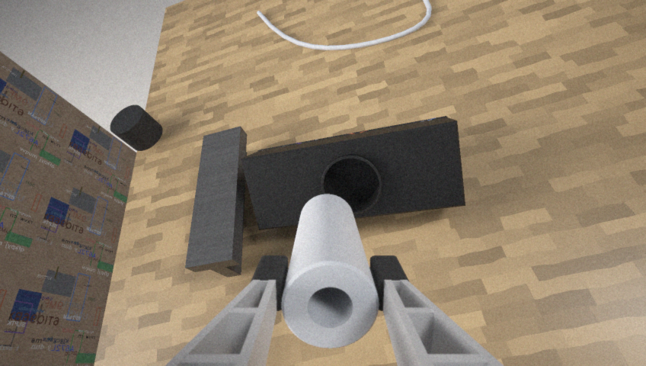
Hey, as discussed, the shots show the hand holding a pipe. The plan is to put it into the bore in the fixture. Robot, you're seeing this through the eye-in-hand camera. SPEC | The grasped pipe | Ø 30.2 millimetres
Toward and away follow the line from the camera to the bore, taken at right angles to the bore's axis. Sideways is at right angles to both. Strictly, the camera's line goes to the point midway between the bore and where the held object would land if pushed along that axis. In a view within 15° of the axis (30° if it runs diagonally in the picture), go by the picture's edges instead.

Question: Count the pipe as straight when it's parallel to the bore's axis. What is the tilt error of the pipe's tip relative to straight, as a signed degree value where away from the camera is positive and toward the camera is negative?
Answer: +7°
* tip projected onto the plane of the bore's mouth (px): [333, 204]
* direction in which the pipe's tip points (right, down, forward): [0.00, -0.21, 0.98]
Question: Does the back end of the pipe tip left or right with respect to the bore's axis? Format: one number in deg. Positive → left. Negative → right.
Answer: -9
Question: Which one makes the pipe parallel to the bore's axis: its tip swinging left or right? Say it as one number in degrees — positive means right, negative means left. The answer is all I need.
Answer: 9
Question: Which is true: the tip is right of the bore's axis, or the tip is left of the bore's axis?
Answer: left
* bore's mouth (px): [351, 185]
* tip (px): [326, 220]
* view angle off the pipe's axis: 19°
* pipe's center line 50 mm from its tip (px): [328, 259]
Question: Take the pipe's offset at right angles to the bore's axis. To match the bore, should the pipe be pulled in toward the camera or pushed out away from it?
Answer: Pulled in
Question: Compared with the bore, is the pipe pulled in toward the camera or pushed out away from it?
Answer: Pushed out
